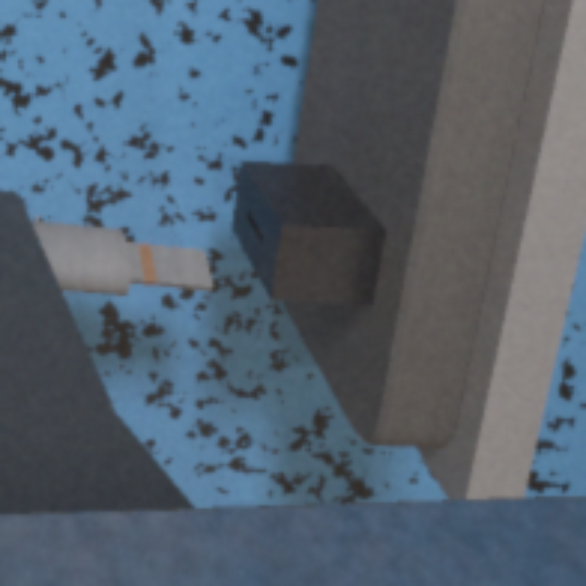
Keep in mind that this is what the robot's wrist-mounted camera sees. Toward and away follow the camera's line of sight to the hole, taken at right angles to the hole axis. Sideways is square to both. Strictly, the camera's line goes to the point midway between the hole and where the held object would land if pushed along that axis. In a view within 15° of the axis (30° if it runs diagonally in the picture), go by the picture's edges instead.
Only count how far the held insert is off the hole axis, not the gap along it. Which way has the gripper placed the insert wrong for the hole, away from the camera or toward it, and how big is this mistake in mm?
Away from the camera, 7 mm.
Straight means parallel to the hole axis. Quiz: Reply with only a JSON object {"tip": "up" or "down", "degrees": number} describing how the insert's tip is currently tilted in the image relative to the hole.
{"tip": "down", "degrees": 3}
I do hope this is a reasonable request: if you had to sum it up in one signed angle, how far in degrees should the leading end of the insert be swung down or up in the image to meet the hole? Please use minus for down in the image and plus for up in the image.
+3°
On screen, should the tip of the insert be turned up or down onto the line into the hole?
up
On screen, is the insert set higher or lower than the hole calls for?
lower
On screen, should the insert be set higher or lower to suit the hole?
higher
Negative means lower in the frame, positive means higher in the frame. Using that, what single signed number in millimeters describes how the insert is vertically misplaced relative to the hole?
-5 mm
